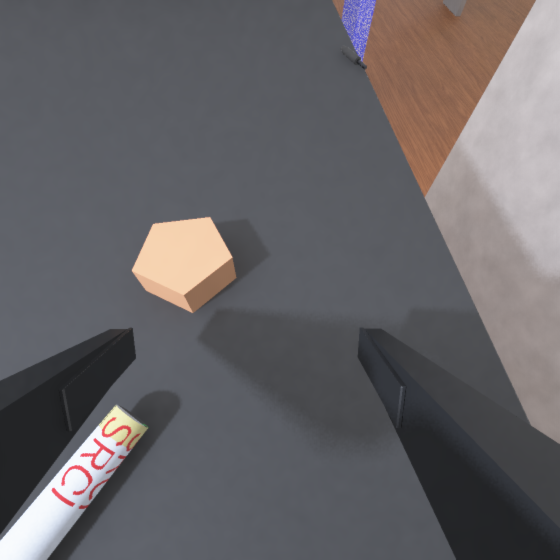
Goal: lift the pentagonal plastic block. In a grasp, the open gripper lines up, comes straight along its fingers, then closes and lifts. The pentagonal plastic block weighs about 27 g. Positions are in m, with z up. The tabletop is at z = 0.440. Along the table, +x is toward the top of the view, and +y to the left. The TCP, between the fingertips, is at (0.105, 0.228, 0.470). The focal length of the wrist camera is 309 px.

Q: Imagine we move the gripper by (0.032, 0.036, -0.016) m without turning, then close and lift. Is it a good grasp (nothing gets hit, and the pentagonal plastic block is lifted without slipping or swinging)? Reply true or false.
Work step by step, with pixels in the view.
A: Open fingertips: (89, 290) and (269, 290)
Their height above the table: 0.014 m
Way in: clear.
The fingers overlap it by 0.008 m from their tips.
They meet a corner or a slope.
That's too steep for friction to hold.
Answer: false

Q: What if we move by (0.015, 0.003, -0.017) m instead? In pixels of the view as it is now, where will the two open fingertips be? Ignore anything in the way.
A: (150, 323) and (339, 323)

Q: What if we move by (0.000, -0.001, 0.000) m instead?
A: (136, 342) and (360, 342)

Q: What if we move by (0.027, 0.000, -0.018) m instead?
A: (162, 301) and (342, 301)

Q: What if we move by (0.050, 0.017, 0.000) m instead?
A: (123, 240) and (308, 241)
